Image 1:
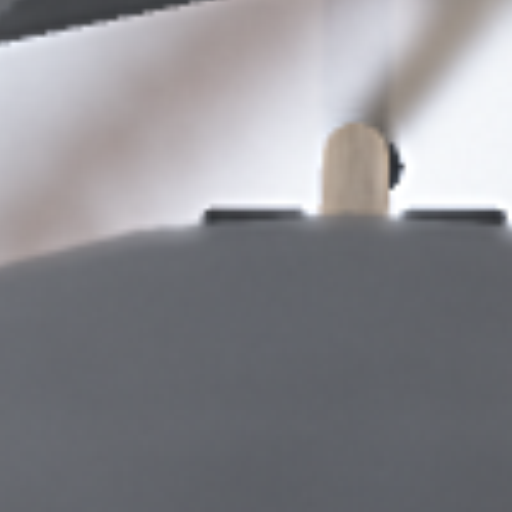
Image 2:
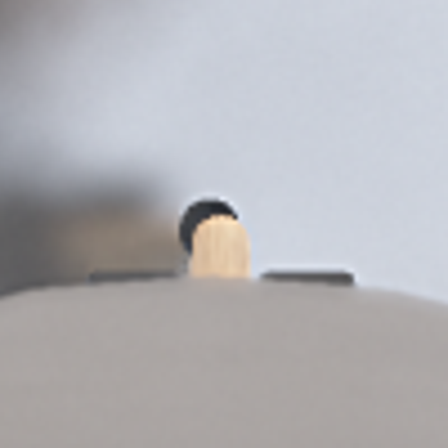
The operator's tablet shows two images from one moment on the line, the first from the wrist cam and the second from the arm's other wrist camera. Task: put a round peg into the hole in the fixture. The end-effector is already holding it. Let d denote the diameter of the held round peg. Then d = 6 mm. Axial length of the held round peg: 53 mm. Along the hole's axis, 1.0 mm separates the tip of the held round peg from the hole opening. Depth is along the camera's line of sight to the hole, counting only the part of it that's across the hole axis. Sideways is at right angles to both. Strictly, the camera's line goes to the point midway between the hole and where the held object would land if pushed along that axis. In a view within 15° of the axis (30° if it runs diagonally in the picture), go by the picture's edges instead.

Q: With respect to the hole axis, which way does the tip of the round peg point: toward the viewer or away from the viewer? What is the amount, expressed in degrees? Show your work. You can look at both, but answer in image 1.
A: Tip at [355, 154]
10 mm back along its center line: [354, 188]
If it were straight, that would be at [326, 204]
The difference has a component of 25.0 px toward the viewer
At about 10.0 px/mm, that's 25.0 / 10.0 = 2.5 mm
Its rear end leans asin(2.5 / 10) = 14° that way, so its tip points away from the viewer
So: away, 14°
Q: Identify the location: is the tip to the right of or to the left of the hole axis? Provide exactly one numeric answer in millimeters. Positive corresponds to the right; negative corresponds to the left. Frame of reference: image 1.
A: -1.5
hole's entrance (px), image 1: [368, 164]
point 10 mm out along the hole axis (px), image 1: [341, 215]
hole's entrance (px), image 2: [209, 229]
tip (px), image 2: [221, 243]
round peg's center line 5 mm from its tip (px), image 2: [221, 258]
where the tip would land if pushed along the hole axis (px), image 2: [218, 242]
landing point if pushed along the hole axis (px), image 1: [357, 149]
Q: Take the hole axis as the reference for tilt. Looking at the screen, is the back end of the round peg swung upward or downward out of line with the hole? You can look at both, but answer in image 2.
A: downward
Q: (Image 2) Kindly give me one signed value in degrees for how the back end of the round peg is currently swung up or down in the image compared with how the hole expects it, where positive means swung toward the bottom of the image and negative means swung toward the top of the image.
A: +15°
